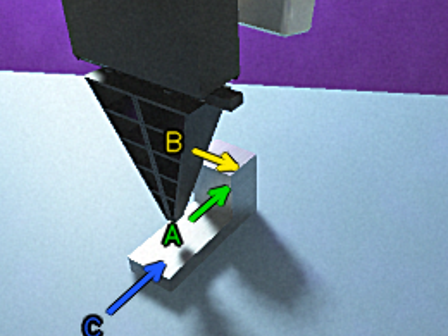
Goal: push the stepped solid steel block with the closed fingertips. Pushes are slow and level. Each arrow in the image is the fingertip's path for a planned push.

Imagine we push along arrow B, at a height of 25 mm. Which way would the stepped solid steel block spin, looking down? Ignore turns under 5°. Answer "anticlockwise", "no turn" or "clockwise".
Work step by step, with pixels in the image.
The push goes from (194, 151) to (234, 166).
In the image, it goes mostly right.
The center of mass is at (210, 205). Projected to the push's height, it's at (209, 191).
The push's line passes above the center of mass.
Pushing right, above the center of mass, turns it clockwise.
Answer: clockwise
